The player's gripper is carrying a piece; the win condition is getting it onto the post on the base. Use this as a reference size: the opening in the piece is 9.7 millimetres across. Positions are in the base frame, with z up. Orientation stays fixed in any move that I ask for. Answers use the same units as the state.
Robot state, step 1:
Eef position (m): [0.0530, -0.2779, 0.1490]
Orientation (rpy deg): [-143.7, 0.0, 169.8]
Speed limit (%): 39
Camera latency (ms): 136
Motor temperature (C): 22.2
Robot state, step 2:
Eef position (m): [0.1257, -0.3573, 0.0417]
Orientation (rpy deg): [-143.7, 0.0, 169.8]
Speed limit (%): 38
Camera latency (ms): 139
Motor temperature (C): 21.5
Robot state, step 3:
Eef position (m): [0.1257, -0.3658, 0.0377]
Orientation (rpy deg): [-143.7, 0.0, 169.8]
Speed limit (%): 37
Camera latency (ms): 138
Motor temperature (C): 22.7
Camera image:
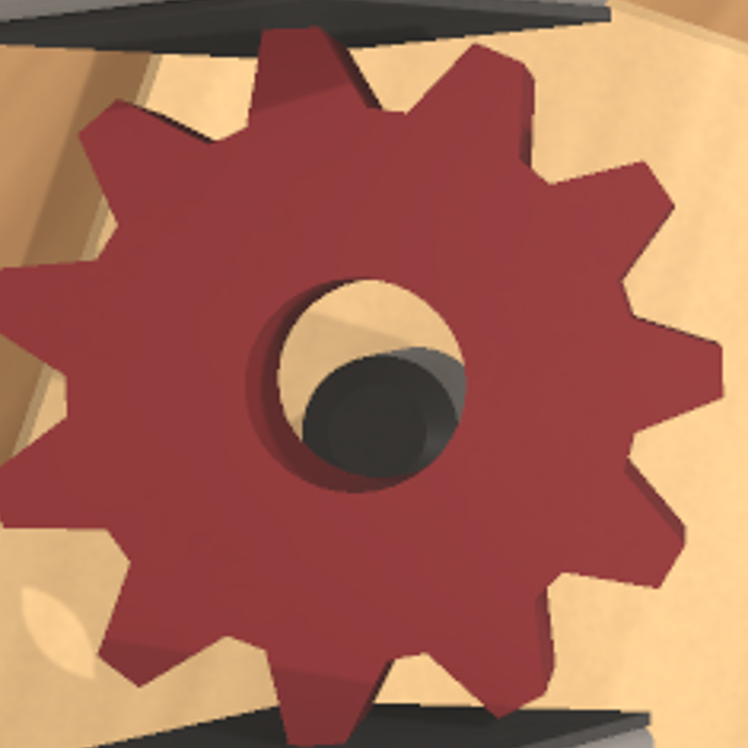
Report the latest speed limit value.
37%
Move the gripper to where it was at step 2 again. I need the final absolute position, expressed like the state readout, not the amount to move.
[0.1257, -0.3573, 0.0417]
